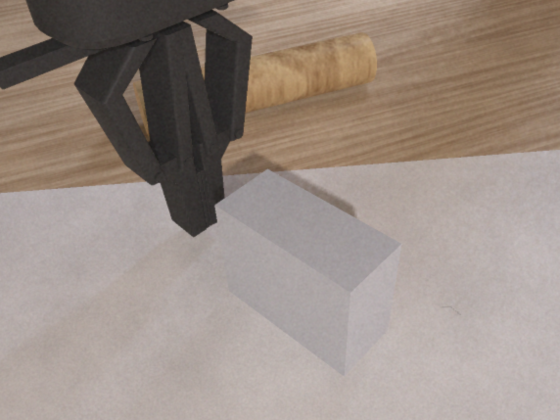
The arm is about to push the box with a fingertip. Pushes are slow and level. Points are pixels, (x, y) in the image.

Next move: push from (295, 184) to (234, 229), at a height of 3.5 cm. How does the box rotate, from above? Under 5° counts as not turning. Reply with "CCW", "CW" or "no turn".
CCW
